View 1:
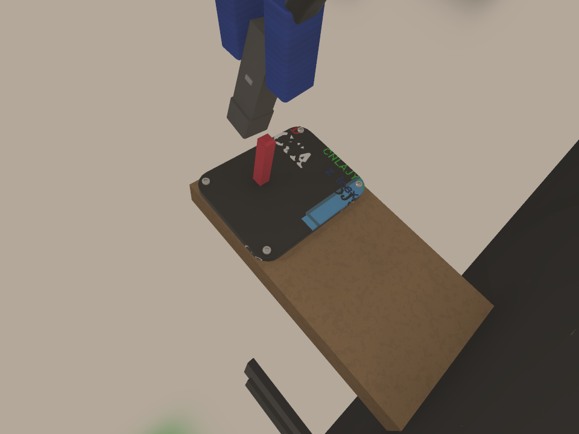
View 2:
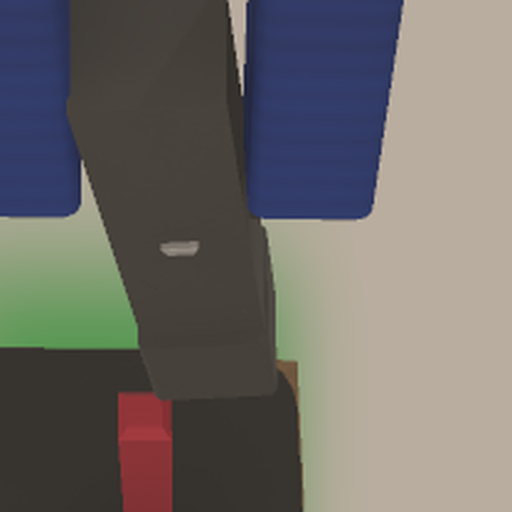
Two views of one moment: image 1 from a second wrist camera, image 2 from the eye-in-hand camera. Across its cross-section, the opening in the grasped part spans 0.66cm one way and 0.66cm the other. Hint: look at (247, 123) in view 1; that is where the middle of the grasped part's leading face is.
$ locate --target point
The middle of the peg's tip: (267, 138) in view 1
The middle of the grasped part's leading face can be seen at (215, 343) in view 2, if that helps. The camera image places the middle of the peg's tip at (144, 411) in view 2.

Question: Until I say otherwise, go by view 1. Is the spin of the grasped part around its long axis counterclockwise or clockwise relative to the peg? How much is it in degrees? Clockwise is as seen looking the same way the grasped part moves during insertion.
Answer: clockwise, 1.3°
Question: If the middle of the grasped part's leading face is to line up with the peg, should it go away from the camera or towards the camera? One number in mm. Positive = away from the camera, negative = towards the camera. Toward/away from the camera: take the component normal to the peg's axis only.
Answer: -2.1
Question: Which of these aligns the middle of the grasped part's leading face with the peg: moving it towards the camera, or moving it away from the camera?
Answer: towards
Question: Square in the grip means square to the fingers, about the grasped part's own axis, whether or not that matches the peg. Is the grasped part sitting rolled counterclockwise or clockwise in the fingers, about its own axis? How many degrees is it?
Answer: clockwise, 1.1°
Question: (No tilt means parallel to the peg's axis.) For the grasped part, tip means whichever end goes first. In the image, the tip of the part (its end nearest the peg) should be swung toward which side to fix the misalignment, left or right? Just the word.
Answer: right
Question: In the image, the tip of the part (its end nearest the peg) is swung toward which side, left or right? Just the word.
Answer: left
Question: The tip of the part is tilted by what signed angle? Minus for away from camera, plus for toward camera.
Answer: -3.8°
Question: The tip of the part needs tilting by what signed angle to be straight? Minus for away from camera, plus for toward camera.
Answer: +3.8°
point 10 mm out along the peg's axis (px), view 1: (269, 122)
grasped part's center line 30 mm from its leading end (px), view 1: (262, 70)
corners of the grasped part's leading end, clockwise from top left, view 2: (155, 291), (275, 284), (277, 396), (155, 402)
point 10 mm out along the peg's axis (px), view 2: (142, 363)
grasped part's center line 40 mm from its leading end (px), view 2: (159, 103)
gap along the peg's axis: 5.4 mm
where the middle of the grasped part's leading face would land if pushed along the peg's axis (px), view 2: (214, 369)
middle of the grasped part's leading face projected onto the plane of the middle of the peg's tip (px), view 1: (246, 132)
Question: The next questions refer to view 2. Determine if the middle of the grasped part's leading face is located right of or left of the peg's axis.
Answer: right
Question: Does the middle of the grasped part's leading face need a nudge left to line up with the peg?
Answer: yes
